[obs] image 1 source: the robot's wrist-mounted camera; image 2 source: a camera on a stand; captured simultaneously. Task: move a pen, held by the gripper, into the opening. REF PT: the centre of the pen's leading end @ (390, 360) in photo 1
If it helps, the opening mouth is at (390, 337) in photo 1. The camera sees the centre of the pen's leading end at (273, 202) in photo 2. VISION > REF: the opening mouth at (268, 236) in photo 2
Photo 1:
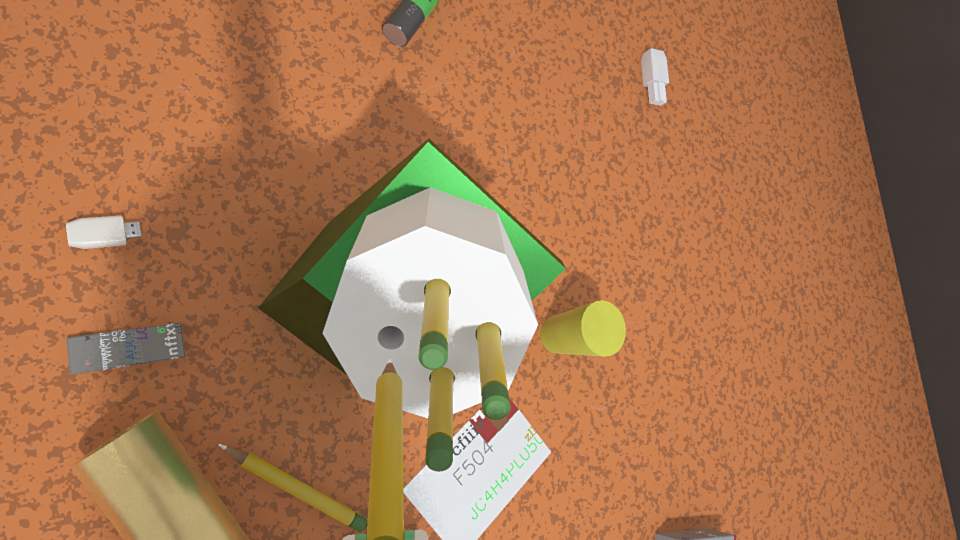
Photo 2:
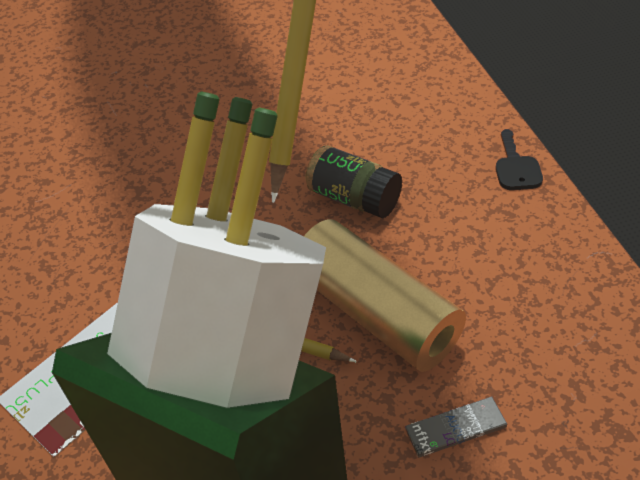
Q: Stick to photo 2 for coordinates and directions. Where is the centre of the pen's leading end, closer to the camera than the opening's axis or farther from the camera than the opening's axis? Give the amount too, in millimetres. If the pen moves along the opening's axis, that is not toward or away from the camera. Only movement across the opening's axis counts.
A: 1 mm farther
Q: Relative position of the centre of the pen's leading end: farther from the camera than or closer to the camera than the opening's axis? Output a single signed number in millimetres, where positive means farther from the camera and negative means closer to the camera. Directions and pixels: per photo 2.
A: 1
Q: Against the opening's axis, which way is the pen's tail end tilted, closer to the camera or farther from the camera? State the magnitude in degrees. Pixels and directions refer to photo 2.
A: 1° closer
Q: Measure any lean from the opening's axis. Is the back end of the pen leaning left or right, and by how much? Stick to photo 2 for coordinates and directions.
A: Left, 4°
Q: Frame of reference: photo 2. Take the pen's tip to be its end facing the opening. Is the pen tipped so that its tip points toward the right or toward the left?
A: Its tip points toward the right.
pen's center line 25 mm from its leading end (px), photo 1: (388, 403)
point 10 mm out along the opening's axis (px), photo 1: (388, 352)
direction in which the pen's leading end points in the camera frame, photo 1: [-0.12, -0.35, 0.93]
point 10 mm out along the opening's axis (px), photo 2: (274, 209)
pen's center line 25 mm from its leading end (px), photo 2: (284, 133)
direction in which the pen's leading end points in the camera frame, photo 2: [-0.17, 0.96, 0.23]
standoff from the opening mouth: 12 mm
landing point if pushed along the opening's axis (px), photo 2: (265, 234)
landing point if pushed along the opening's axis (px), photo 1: (393, 341)
